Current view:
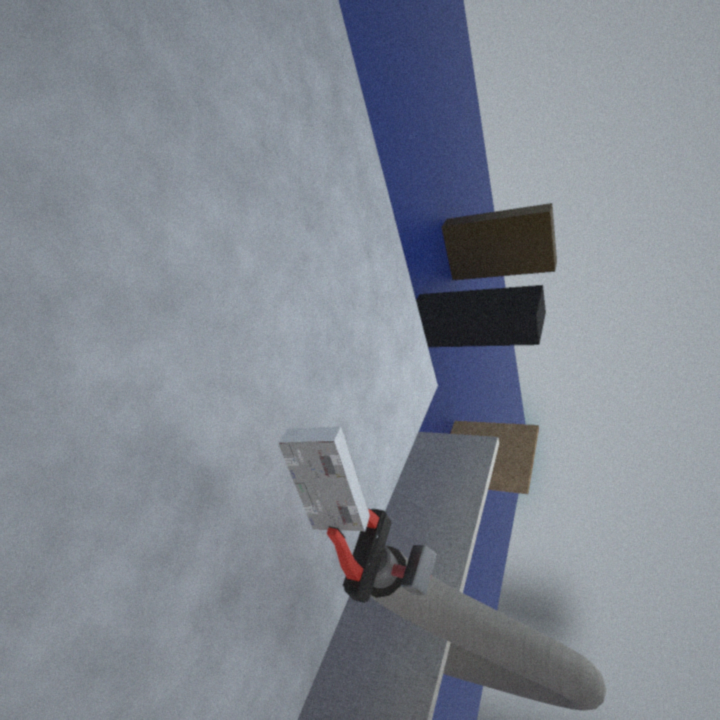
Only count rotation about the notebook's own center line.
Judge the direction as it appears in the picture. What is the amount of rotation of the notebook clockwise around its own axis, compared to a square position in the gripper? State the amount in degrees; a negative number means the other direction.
-10

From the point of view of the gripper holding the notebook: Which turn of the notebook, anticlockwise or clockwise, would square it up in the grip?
Anticlockwise

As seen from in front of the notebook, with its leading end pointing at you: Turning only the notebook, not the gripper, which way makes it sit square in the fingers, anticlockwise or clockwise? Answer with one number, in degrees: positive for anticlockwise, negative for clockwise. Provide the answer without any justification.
-10
